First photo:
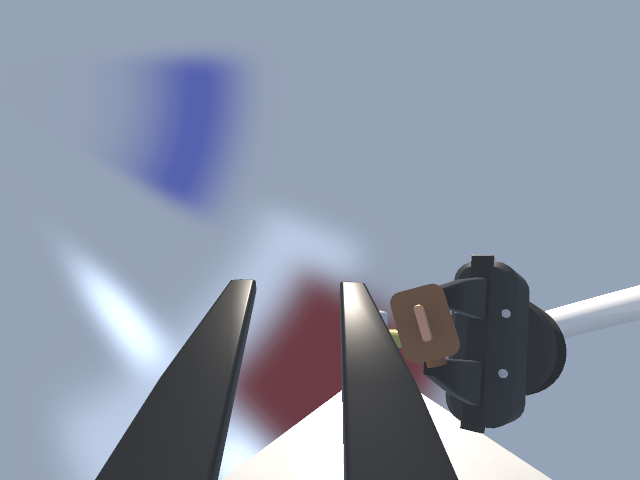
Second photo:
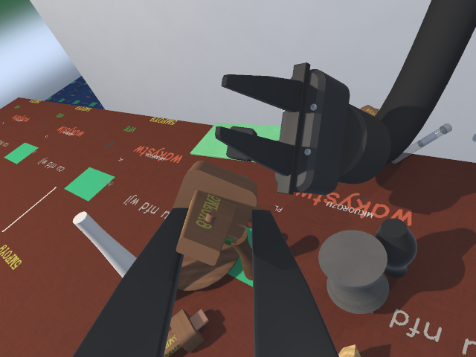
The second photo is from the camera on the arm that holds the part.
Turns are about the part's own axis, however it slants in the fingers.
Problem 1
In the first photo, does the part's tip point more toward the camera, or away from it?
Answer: toward
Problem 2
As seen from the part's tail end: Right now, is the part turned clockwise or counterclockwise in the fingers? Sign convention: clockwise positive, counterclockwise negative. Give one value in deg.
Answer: 21
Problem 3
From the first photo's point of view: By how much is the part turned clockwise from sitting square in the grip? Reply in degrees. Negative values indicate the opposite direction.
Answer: -21
